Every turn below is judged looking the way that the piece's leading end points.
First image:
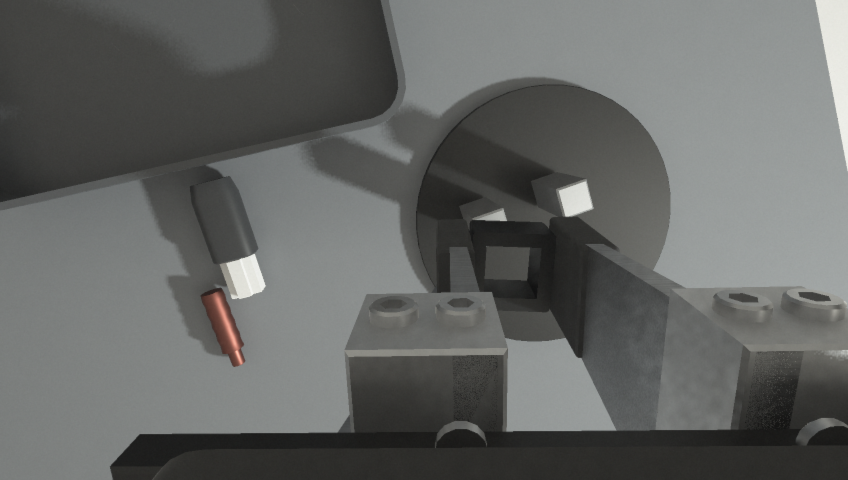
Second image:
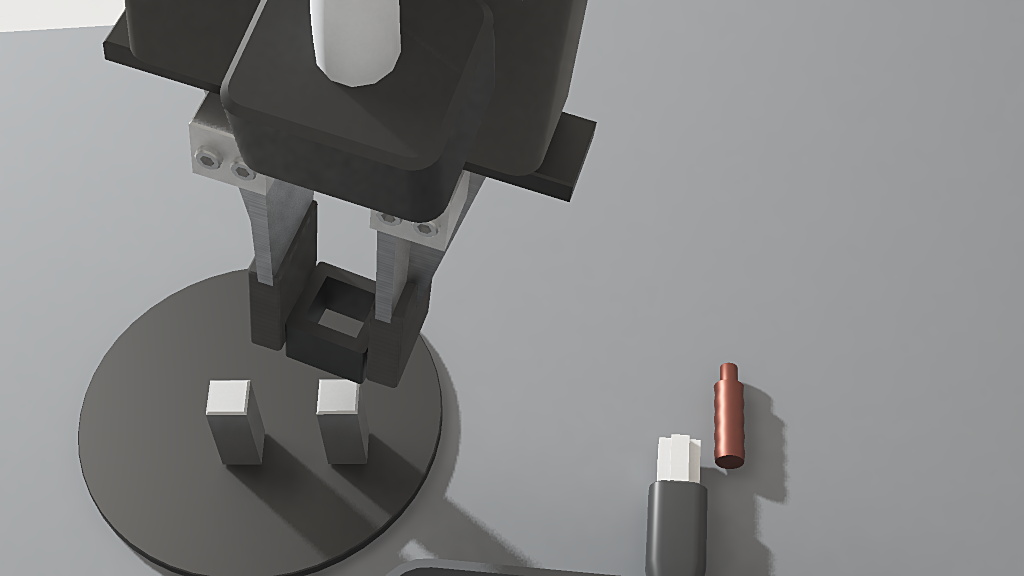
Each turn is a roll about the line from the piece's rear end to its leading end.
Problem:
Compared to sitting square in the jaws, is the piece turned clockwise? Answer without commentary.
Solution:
Yes
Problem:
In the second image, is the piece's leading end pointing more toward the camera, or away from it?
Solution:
Away
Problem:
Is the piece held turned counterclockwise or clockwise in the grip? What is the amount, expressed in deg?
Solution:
3° clockwise
